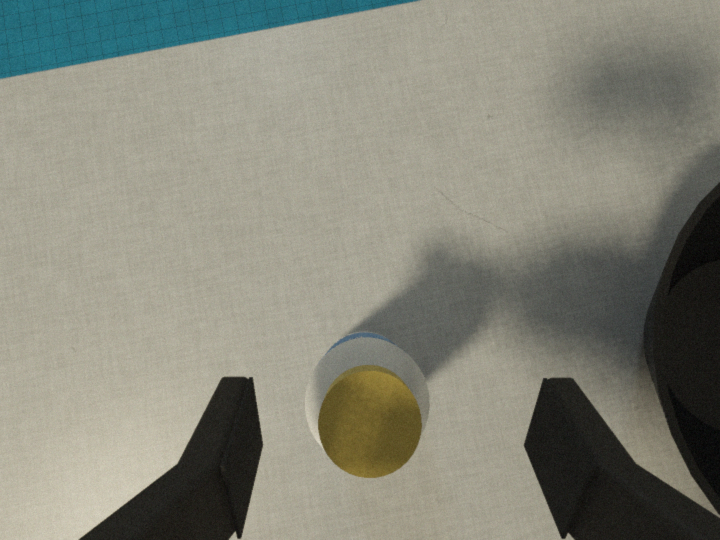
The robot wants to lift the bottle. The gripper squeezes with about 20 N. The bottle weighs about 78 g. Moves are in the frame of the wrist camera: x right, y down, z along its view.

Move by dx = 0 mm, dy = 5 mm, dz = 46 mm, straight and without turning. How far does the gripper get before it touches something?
All the way

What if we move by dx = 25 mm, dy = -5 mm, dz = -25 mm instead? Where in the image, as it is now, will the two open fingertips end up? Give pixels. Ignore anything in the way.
(357, 430) and (715, 431)

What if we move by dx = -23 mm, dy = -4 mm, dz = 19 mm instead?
(195, 376) and (427, 377)

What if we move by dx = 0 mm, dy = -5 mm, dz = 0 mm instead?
(258, 393) and (532, 394)

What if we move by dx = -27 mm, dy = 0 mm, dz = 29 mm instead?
(195, 381) and (410, 382)

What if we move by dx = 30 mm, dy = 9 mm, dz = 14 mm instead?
(375, 429) and (617, 429)
